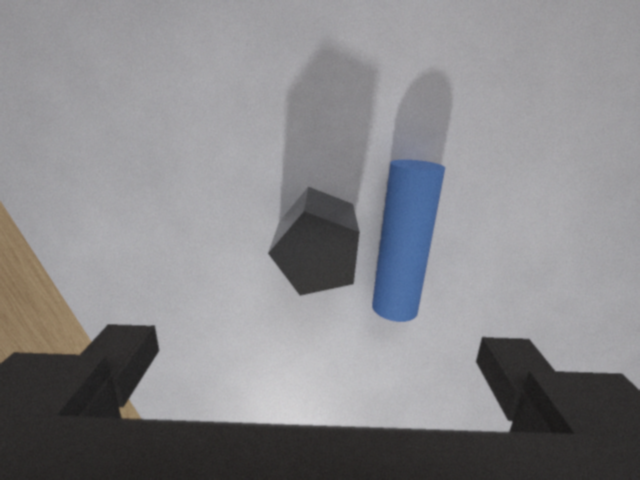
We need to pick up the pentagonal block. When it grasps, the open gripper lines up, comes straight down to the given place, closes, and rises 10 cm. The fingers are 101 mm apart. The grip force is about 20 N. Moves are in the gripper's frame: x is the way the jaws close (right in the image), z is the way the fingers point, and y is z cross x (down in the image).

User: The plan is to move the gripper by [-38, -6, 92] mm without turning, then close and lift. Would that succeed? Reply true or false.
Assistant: false

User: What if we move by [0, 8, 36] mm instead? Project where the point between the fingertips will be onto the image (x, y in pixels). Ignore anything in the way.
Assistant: [319, 302]

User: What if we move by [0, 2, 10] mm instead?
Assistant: [318, 327]
